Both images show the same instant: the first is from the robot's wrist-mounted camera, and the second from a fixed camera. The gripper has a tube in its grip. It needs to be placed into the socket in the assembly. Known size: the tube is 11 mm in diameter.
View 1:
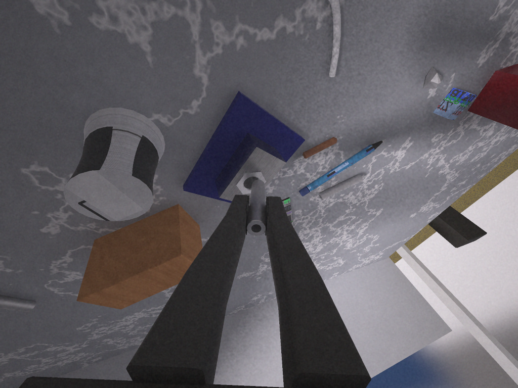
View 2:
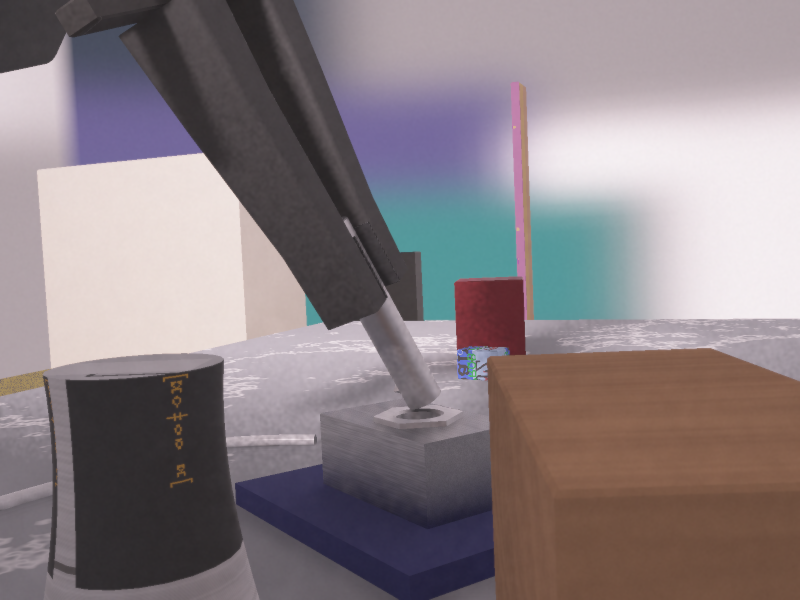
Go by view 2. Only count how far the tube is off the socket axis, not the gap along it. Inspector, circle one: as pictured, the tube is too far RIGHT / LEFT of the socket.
Right
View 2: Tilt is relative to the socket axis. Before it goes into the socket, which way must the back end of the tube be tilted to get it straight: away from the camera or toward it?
The back end must be tilted 14° away from the camera.
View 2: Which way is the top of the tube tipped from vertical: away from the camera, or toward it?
toward
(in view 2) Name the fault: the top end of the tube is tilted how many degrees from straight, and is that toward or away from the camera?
14 degrees toward the camera
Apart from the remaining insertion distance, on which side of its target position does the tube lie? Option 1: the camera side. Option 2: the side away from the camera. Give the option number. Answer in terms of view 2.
2
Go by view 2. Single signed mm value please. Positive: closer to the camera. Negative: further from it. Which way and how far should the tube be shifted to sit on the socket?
4
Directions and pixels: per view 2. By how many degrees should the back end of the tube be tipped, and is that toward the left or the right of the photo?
24°, toward the right.
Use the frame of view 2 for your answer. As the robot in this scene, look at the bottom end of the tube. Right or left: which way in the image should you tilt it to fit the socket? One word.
left
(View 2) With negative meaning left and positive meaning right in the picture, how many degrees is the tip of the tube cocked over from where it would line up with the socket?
24°
